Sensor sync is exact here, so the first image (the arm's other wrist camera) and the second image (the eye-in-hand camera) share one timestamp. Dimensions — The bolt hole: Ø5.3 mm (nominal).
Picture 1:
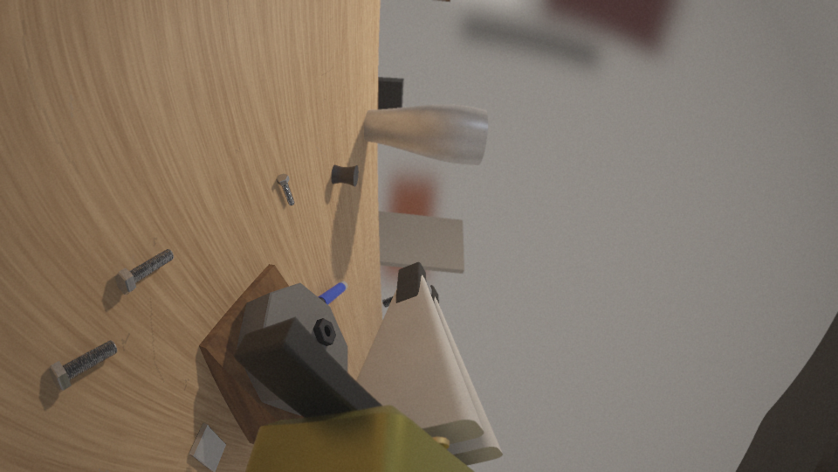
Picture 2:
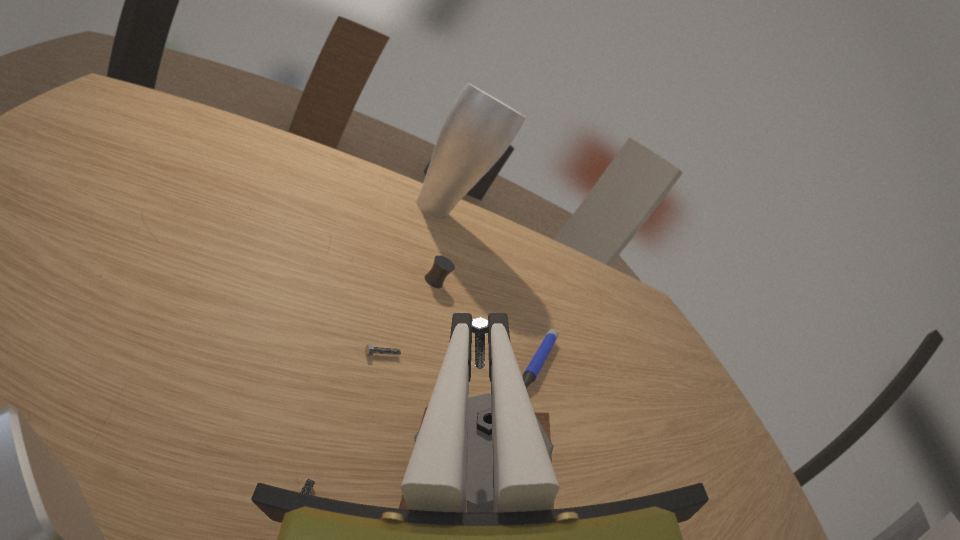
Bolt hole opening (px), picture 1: [328, 331]
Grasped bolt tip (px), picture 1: [384, 303]
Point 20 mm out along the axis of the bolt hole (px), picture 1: [361, 320]
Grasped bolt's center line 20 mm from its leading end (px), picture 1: [424, 288]
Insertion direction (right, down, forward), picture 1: [-0.90, 0.38, 0.20]
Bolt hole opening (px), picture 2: [489, 418]
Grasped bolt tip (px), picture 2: [479, 365]
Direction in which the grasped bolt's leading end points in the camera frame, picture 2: [0.00, 0.88, 0.47]
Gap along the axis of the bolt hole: 35 mm
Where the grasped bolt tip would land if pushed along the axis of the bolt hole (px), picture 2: [479, 418]
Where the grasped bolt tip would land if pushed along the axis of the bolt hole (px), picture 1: [323, 324]
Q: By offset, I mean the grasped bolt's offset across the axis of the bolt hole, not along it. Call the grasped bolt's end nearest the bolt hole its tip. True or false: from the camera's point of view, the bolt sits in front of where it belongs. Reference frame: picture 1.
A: True
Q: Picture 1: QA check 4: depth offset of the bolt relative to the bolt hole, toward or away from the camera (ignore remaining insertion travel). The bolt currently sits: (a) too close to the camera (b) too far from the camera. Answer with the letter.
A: a
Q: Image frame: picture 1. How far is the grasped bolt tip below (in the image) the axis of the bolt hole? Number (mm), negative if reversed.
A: -4
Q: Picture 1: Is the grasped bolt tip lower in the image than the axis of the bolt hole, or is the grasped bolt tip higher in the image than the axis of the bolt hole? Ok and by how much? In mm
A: Higher, 4 mm
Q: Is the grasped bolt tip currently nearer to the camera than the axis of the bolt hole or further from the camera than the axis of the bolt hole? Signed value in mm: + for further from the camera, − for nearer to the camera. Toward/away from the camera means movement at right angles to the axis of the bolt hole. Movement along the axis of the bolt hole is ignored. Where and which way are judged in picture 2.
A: 0
